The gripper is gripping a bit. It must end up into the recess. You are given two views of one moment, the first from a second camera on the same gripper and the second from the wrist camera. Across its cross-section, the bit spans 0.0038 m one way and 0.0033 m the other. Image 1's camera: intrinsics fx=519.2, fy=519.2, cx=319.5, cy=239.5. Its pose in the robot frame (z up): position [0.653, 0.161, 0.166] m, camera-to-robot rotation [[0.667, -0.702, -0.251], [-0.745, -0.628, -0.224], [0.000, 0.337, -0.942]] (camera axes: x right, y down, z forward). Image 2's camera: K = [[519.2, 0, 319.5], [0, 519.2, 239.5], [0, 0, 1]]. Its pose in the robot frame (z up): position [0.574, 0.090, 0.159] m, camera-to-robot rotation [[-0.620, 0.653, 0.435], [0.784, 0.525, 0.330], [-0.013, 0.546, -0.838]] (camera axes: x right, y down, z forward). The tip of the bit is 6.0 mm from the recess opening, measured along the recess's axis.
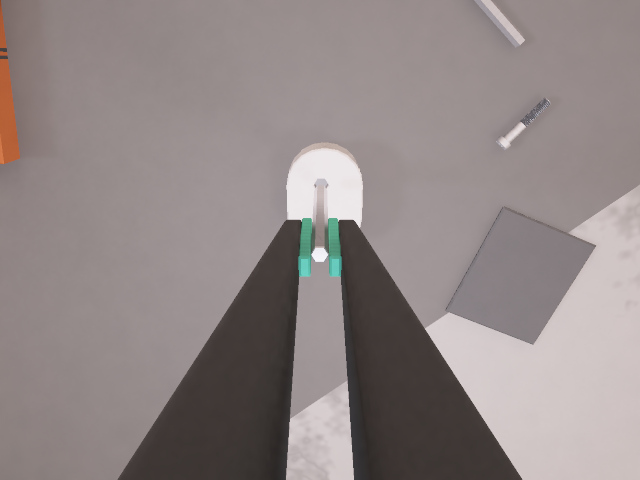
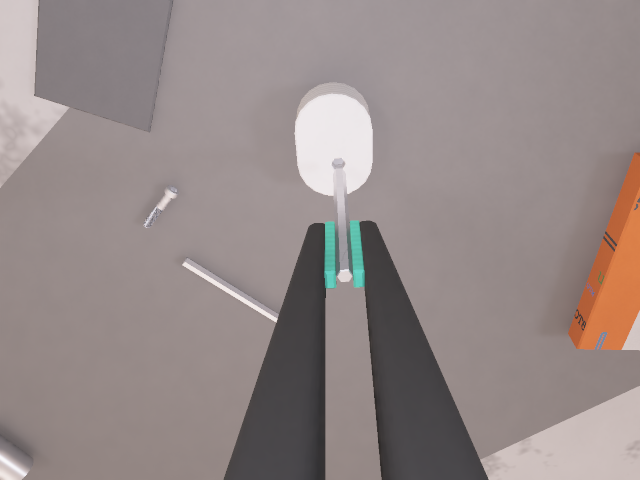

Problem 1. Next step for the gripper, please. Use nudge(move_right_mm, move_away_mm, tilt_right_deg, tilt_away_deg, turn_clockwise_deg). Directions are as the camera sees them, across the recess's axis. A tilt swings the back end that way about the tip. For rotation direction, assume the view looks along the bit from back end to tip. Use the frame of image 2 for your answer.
nudge(-0.2, 0.0, 0, 0, 0)
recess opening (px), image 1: [321, 185]
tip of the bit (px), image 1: [320, 190]
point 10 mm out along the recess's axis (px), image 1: [321, 193]
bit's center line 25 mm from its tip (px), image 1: [320, 215]
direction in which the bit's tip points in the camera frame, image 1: [0.01, -0.34, 0.94]
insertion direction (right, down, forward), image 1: [0.00, -0.34, 0.94]
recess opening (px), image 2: [338, 164]
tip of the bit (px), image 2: [339, 173]
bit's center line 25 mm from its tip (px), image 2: [341, 214]
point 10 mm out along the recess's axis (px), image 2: [338, 179]
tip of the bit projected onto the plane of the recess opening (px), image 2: [338, 164]
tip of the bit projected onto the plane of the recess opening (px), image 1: [320, 185]
